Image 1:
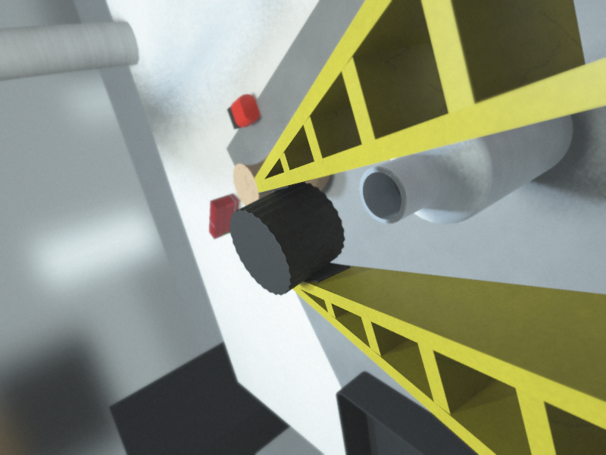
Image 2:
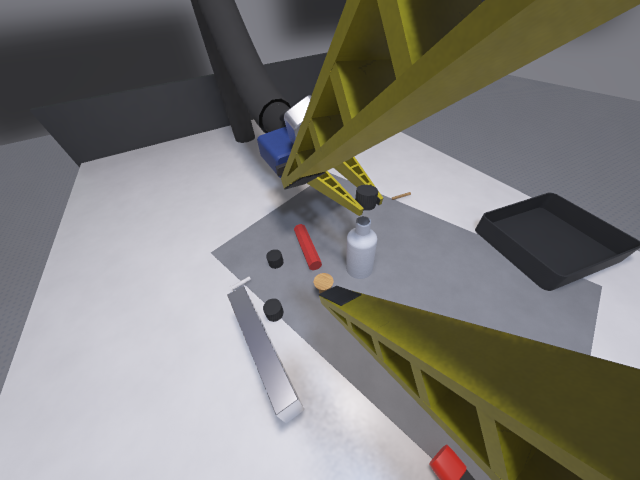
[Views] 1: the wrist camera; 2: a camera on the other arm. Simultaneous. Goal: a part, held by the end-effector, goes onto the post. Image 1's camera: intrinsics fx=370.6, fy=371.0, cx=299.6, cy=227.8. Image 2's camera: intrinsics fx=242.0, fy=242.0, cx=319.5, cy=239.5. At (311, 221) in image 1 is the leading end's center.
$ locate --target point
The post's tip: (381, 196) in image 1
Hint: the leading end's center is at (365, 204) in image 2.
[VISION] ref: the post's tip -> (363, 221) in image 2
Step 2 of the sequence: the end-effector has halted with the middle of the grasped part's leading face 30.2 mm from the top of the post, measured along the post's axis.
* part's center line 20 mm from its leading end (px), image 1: (261, 251)
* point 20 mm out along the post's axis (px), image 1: (340, 214)
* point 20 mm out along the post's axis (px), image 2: (364, 209)
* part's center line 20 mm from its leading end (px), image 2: (367, 190)
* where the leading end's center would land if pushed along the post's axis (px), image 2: (363, 222)
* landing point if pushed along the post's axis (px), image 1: (376, 193)
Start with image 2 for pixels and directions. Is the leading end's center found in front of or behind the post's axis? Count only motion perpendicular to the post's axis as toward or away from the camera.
in front
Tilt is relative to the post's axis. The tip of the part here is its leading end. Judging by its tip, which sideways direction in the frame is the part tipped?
Left
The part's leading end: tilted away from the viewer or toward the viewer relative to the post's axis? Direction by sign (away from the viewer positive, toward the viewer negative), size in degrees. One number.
-5
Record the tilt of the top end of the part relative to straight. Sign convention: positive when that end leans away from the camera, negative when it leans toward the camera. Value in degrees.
5°
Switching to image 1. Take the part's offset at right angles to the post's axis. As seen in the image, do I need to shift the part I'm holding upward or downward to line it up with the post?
downward
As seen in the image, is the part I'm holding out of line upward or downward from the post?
upward
